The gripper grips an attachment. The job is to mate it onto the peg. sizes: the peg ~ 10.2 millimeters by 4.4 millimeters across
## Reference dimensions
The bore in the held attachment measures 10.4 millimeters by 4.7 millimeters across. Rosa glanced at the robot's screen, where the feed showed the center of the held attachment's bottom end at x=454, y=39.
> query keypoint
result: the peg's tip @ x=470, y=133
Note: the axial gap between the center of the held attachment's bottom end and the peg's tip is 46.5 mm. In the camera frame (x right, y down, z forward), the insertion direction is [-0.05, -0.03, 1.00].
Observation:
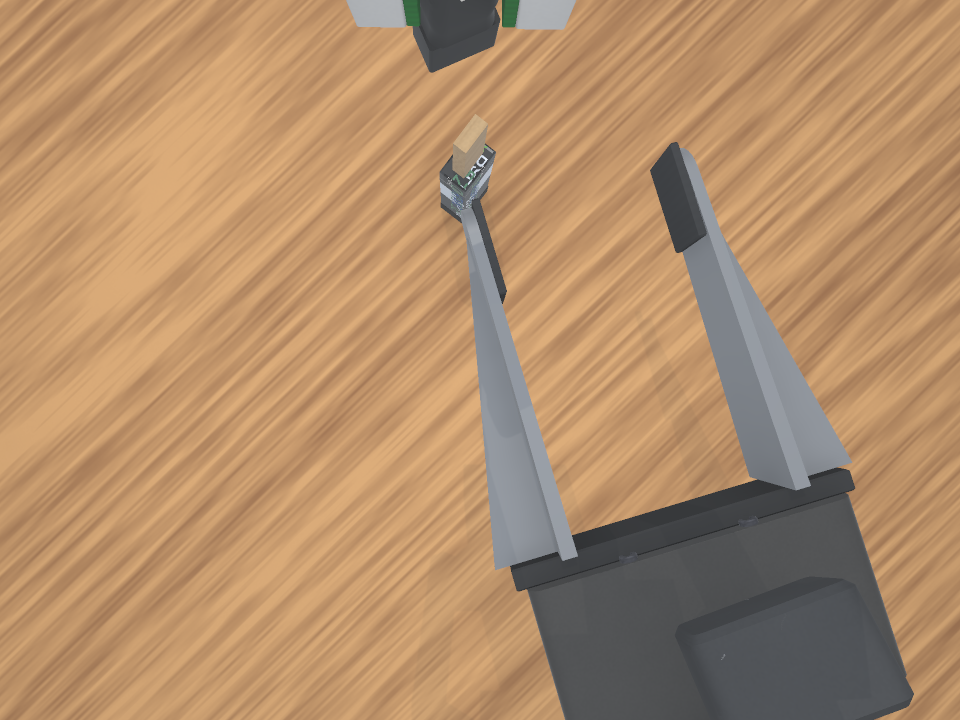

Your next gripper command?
Tilt the attachment's tail end 3 degrees further from the camera, pivoting on its bottom. Turn it 28 degrees anticlockwise, as seen from its tail end. Move the attachment 5.0 mm to the right and 2.4 mm nearer to the camera. Then guide it straight on.
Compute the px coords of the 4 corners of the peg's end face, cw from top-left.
x=475, y=113, x=488, y=123, x=465, y=153, x=452, y=143
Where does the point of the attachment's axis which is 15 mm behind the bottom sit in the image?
x=457, y=1
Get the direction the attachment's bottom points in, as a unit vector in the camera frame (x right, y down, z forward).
[-0.08, -0.08, 0.99]
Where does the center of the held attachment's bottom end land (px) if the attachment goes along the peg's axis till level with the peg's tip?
x=452, y=123
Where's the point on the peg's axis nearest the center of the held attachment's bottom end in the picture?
x=478, y=53
